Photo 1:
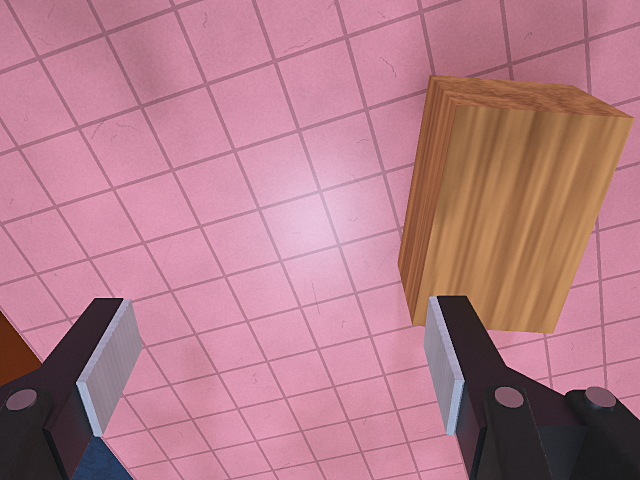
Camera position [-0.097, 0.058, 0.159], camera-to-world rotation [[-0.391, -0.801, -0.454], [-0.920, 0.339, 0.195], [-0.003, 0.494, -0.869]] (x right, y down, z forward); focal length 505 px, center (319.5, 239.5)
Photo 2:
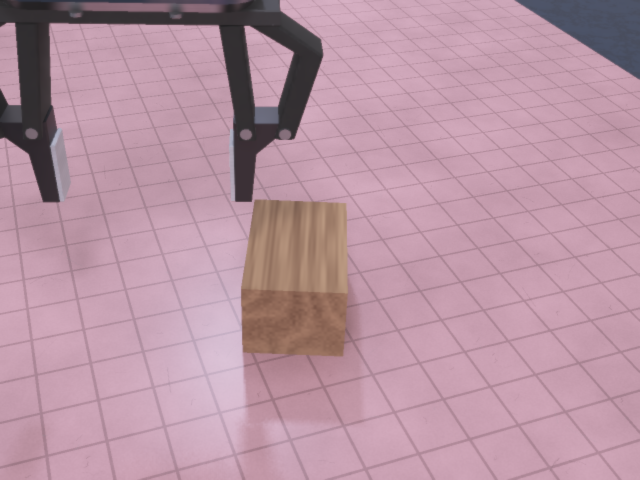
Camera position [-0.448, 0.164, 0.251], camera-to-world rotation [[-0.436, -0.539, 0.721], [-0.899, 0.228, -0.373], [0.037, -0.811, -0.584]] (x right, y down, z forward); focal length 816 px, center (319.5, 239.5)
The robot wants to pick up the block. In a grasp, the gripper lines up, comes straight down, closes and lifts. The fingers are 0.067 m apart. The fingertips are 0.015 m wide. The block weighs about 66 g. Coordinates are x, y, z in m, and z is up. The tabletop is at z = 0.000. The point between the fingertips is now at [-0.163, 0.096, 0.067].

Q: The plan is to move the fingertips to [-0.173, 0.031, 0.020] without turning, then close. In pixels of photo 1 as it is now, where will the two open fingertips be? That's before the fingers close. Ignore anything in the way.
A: [392, 182] and [617, 180]

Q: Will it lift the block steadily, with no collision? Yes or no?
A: Yes
